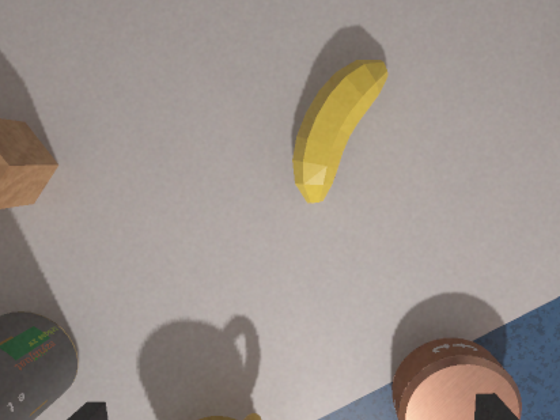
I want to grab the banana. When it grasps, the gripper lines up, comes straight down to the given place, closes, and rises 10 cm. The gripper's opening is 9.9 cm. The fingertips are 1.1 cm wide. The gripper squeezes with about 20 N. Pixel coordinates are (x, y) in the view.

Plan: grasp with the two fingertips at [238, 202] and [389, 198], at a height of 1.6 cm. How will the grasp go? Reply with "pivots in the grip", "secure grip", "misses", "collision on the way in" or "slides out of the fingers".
slides out of the fingers
